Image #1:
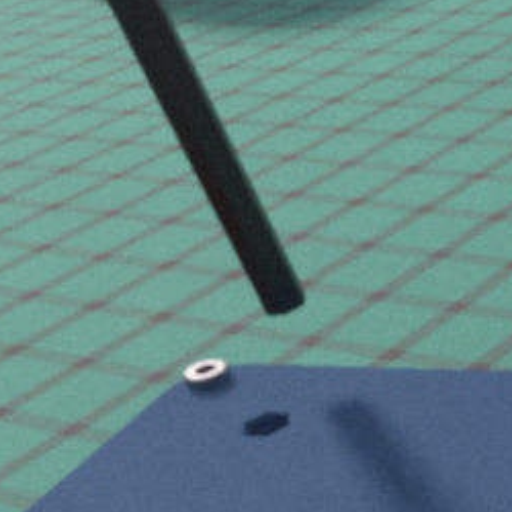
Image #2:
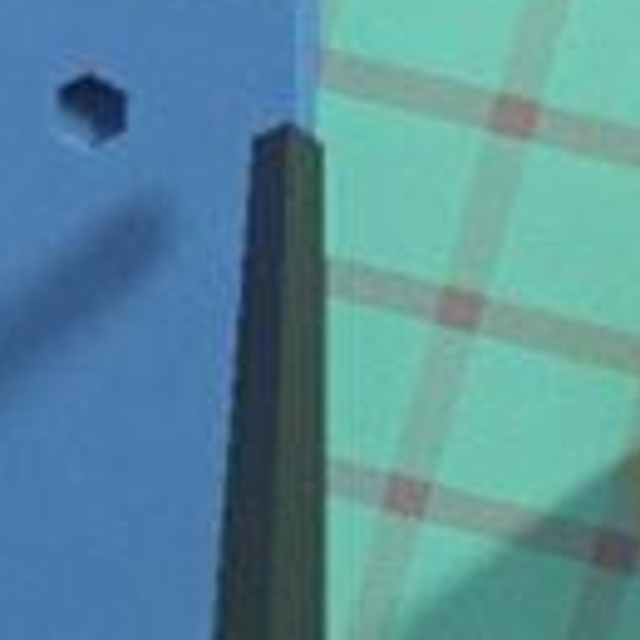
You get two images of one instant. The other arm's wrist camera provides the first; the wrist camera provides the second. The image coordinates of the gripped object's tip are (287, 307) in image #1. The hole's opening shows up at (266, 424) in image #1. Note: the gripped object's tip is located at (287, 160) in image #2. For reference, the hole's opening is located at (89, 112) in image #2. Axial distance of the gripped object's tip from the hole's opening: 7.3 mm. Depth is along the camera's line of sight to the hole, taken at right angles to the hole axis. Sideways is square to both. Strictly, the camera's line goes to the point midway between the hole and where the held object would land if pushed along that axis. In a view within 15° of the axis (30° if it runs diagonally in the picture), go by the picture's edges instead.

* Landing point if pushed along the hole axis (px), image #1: (308, 367)
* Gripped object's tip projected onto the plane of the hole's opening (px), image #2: (285, 93)
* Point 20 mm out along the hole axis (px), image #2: (63, 315)
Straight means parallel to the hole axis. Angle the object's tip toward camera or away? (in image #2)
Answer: toward
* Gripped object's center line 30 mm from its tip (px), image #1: (149, 30)
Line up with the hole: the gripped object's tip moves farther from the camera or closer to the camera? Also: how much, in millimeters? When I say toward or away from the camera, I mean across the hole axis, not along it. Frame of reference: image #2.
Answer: Farther, 2.3 mm
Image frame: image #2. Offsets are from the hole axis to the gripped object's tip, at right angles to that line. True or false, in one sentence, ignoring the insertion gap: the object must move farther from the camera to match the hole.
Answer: True, it must move farther from the camera.
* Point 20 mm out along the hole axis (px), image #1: (200, 243)
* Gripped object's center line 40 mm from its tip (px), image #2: (271, 585)
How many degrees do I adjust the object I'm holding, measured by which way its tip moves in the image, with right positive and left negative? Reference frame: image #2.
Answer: -2°
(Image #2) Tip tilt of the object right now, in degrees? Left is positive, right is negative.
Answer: -2°
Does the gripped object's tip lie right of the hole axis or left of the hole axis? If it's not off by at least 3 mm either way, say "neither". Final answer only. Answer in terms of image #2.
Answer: Right
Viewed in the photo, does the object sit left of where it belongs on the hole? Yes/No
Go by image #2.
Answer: No
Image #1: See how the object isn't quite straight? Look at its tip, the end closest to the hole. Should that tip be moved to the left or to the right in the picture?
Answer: Left
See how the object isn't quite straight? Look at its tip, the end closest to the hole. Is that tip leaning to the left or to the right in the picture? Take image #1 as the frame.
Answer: Right
